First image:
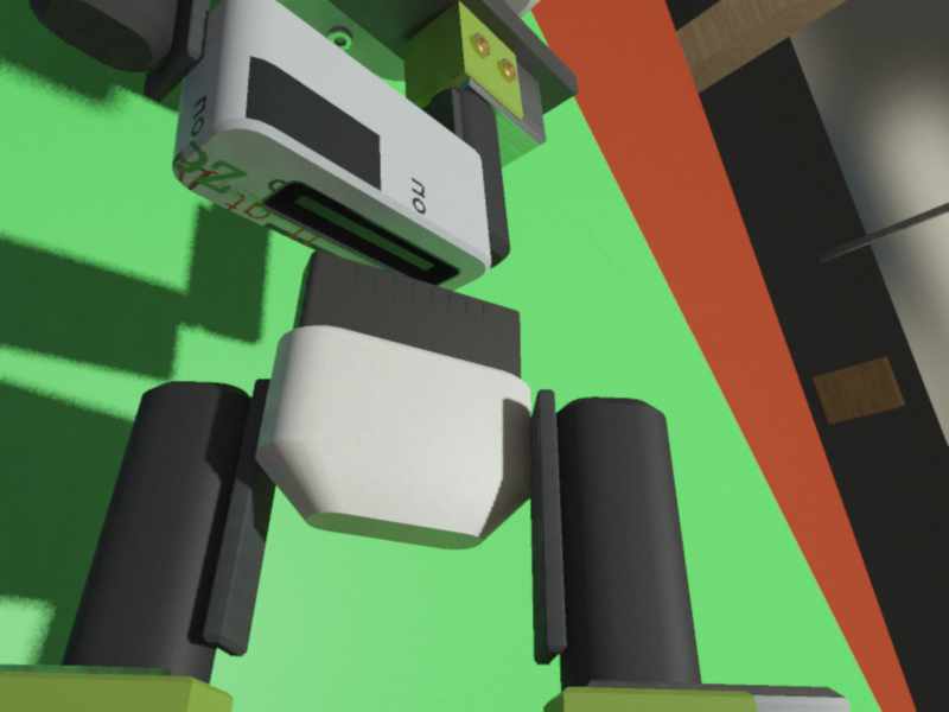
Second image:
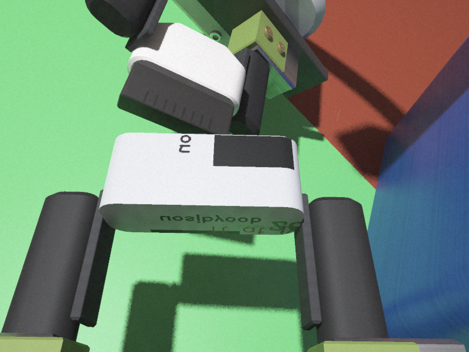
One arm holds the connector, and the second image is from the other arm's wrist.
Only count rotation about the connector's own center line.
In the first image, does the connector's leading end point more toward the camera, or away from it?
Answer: Away
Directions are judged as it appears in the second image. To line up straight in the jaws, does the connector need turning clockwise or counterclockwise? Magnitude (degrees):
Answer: 23° clockwise
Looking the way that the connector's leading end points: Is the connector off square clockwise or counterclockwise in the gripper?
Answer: Clockwise
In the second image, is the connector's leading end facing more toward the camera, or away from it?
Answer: Toward
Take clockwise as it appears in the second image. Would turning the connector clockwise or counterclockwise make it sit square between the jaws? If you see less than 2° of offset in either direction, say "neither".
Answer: Clockwise
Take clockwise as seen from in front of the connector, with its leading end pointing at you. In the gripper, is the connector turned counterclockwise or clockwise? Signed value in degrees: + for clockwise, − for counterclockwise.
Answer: -23
